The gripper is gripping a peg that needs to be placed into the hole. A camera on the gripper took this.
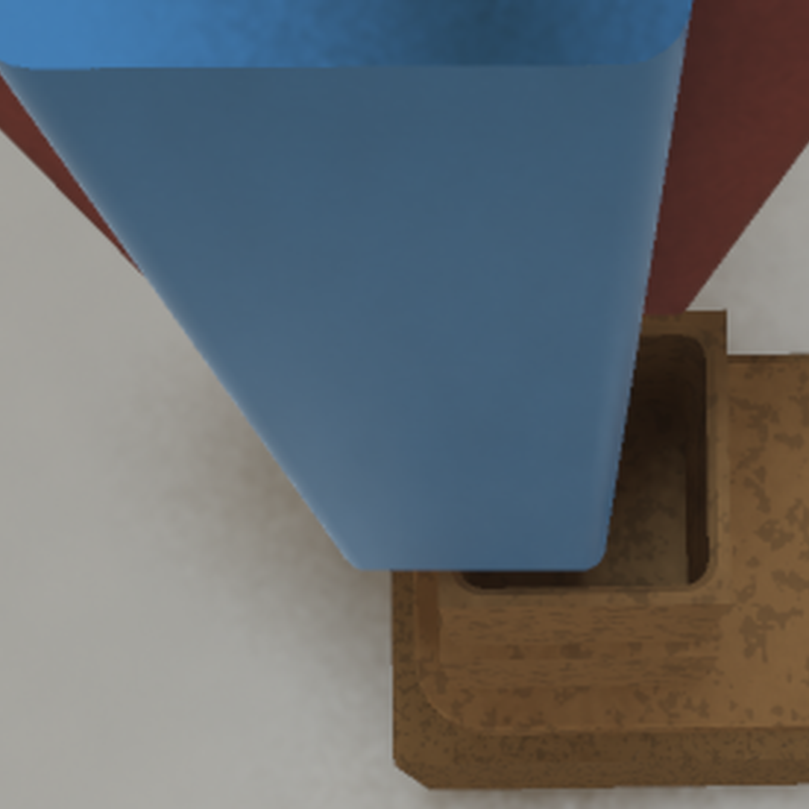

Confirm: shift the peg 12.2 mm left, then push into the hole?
No. That move goes the wrong way. Shift the peg 12.2 mm right. Then guide it straight in.
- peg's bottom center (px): (473, 437)
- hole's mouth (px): (582, 459)
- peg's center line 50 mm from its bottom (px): (439, 262)
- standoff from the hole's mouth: 10.5 mm
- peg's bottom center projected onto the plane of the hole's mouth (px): (478, 463)
